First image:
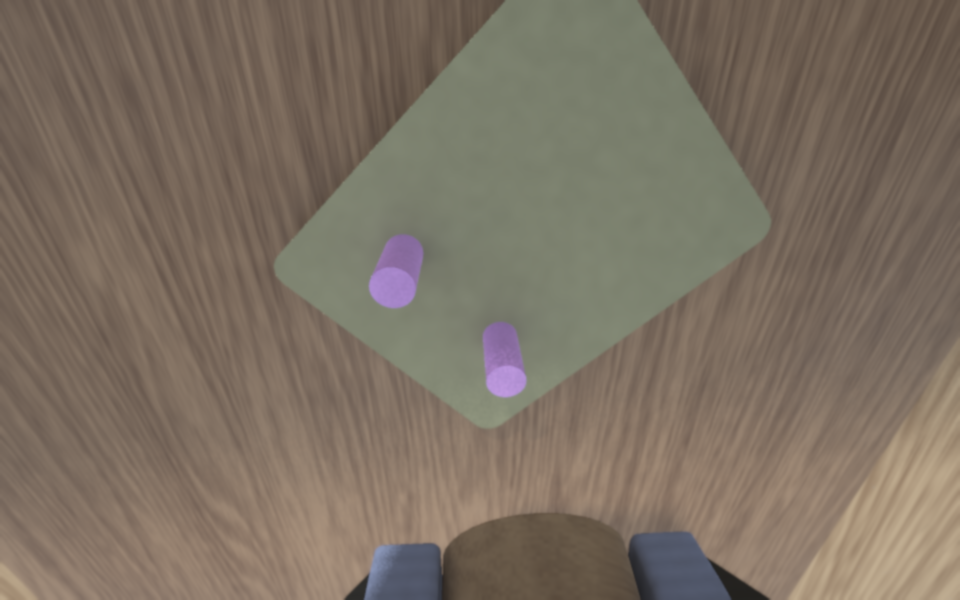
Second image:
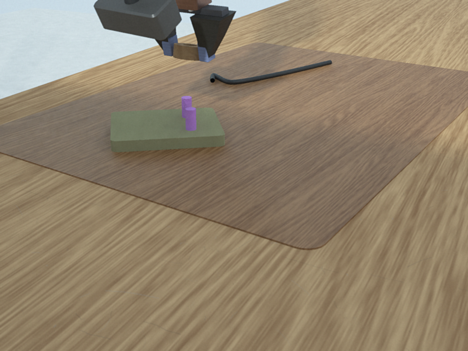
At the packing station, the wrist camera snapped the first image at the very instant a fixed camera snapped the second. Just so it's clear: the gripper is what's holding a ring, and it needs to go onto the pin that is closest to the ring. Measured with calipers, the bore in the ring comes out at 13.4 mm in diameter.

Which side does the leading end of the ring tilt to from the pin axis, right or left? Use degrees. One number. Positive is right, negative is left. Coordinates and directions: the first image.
+2
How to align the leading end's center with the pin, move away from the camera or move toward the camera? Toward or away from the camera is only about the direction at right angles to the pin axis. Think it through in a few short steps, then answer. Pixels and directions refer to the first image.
The first image: leading end at (533, 554), pin at (506, 381)
The second image: leading end at (189, 58), pin at (186, 97)
Let g be the gap along the axis, d the offset away from the first image's camera, and s the offset to the right in the first image
s ≈ 0.3 mm
In the first image it looks 28.3 mm out along the axis: 0.66 g + 0.75 d = 28.3
In the second image it looks 34.8 mm out along the axis: 0.96 g + 0.25 d + 0.14 s = 34.8
Solving: g = 34.2 mm, d = 7.6 mm
So: Toward
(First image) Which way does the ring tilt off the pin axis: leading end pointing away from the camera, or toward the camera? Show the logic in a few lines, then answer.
If it were straight, the ring would be seen about 61° from end-on
It's seen about 70° from end-on
Its rear end leans 70 - 61 = 9° away from the camera, so its leading end points toward the camera
So: Toward
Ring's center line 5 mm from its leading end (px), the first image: (537, 590)
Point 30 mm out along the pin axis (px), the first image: (523, 501)
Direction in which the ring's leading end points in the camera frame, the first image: [-0.03, -0.60, 0.80]
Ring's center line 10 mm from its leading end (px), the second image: (190, 47)
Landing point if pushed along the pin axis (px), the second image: (190, 95)
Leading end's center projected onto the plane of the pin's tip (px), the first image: (511, 405)
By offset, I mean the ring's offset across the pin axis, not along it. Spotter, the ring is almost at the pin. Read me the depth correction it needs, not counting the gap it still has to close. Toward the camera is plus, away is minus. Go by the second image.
+6.7 mm
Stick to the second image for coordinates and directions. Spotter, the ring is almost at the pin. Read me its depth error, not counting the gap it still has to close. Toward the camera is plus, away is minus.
-6.7 mm
